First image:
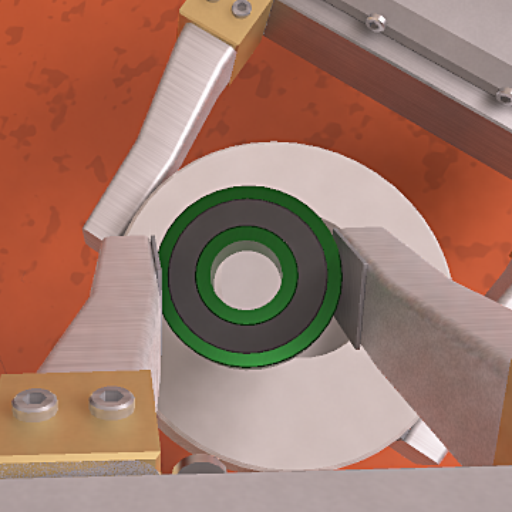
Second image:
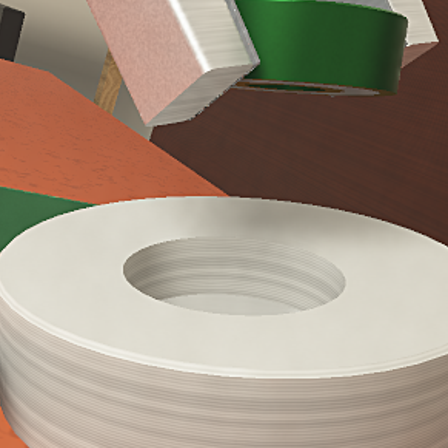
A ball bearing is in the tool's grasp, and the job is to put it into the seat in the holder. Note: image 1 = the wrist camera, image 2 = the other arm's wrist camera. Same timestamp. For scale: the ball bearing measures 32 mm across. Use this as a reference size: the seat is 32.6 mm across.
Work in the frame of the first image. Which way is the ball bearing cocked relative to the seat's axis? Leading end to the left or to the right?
Right

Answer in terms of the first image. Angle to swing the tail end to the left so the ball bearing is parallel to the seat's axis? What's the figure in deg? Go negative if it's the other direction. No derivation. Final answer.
-10

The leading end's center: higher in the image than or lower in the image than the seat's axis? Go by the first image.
Lower

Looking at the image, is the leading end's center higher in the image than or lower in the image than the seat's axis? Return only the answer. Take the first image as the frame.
Lower

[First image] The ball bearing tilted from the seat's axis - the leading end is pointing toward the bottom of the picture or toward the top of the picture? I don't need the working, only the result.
Up

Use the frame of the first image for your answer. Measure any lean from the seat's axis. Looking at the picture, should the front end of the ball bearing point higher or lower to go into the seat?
lower
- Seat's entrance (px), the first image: (296, 283)
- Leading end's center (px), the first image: (247, 283)
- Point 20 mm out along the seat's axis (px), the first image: (319, 256)
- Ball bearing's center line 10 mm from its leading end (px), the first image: (245, 275)
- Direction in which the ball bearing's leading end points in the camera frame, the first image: [0.22, 0.16, 0.96]
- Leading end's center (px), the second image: (285, 87)
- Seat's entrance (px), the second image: (231, 271)
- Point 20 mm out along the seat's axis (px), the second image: (243, 136)
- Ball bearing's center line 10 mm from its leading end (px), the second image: (294, 17)
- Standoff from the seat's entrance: 24.5 mm
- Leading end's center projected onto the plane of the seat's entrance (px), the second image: (269, 241)
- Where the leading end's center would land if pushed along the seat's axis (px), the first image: (229, 312)

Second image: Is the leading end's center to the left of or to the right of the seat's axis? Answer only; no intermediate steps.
Right

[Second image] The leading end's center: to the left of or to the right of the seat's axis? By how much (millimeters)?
Right, 5.3 mm
